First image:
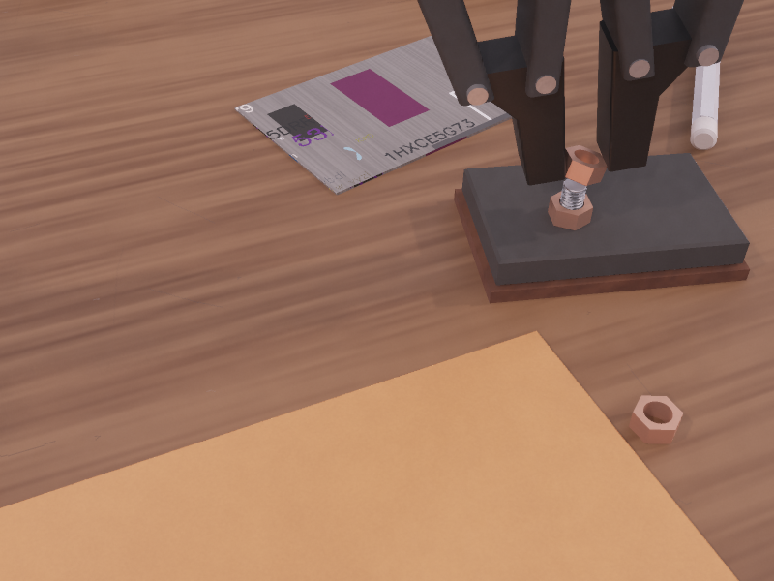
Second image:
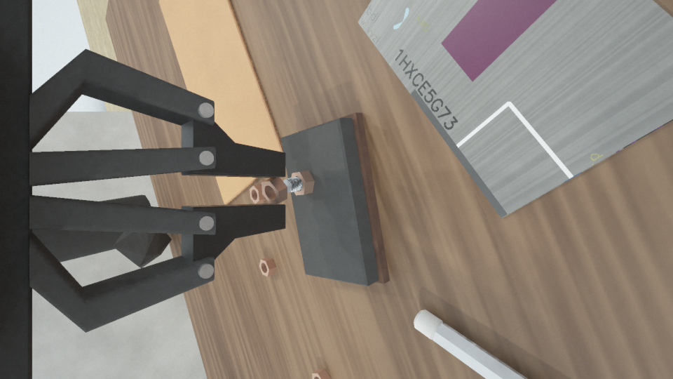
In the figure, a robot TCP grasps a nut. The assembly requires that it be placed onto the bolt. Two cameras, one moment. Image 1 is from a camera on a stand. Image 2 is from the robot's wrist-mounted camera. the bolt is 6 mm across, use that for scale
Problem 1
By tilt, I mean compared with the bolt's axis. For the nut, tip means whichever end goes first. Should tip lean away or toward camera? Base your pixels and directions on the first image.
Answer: away
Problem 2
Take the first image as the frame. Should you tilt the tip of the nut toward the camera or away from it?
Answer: away
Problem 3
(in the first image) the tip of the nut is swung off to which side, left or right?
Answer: left
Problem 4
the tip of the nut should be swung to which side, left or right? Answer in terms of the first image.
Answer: right
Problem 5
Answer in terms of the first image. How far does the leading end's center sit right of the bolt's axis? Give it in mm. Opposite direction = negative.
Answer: 0.4
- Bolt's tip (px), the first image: [575, 184]
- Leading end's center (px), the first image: [578, 174]
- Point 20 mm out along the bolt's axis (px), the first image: [588, 115]
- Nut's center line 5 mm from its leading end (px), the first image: [586, 157]
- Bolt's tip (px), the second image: [286, 185]
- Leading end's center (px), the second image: [279, 187]
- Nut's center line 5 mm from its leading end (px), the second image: [270, 192]
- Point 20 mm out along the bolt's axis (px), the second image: [242, 194]
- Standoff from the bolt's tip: 3.3 mm
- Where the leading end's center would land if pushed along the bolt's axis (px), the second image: [286, 186]
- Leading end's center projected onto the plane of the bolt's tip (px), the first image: [576, 185]
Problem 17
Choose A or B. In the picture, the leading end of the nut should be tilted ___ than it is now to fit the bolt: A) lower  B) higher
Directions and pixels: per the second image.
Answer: A
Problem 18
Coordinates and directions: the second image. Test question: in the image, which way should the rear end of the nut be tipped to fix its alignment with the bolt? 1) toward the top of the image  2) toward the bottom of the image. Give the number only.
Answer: 1
